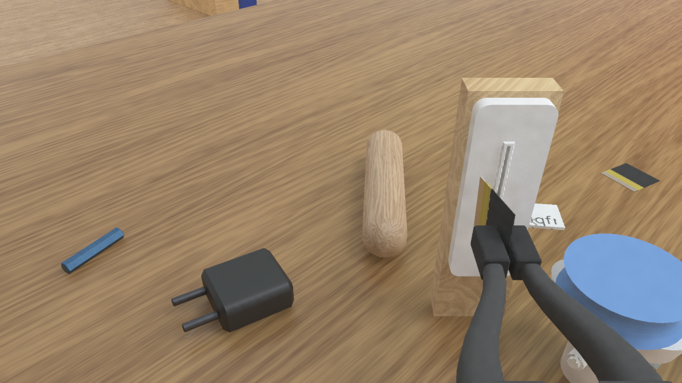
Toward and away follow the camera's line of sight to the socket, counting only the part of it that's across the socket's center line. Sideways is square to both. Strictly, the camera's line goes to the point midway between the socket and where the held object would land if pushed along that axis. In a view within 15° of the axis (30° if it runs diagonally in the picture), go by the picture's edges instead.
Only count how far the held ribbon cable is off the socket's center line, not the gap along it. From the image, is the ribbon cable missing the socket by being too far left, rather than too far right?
Yes
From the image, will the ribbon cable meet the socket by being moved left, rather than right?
No
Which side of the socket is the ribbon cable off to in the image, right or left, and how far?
Left, 13.6 mm
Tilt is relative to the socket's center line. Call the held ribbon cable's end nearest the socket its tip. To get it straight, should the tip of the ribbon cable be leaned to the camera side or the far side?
Lean it 3° to the camera side.
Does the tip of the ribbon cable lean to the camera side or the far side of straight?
It leans to the far side, by 3°.
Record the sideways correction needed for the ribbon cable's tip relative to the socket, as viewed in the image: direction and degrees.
Right, 11°
